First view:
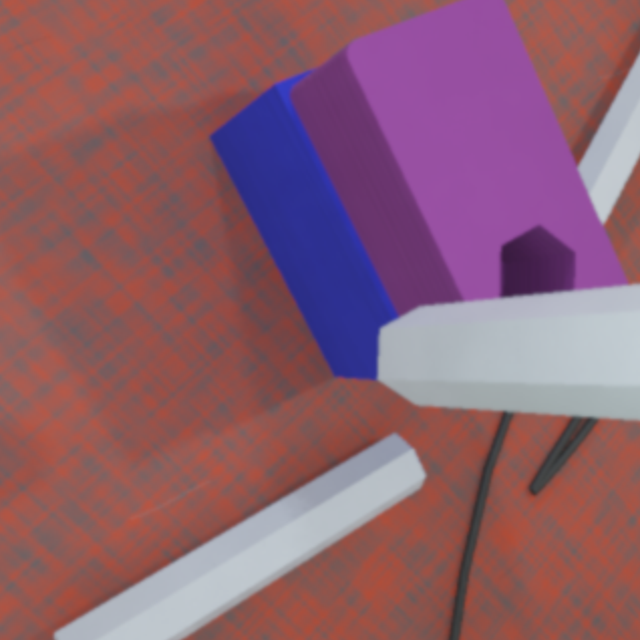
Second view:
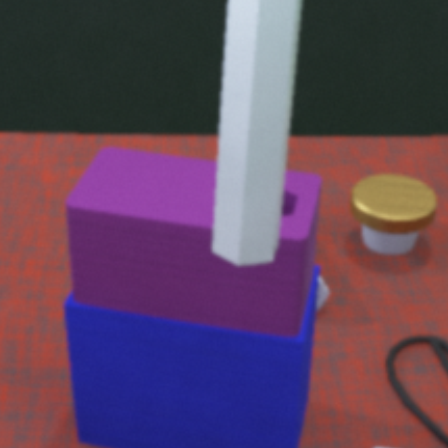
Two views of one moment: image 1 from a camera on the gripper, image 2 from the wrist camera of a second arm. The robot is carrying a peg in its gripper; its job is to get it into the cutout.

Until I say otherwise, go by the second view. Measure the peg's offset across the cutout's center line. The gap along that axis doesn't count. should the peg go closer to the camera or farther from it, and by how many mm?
farther from the camera, 37 mm
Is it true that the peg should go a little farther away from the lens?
Yes
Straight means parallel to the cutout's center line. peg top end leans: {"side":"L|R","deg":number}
{"side":"R","deg":2}
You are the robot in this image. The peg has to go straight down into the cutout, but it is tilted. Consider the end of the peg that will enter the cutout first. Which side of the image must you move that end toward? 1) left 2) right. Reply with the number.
2
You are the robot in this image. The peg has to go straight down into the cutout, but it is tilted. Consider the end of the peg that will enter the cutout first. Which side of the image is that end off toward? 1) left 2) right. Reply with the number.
1
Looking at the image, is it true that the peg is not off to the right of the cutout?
Yes
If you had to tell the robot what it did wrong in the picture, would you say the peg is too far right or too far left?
I'd say it's too far left.
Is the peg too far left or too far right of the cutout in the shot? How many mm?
Left, 5 mm
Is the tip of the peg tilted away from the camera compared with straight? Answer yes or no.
no
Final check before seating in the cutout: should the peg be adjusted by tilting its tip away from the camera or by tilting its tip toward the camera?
It should be adjusted by tilting its tip 4° away from the camera.
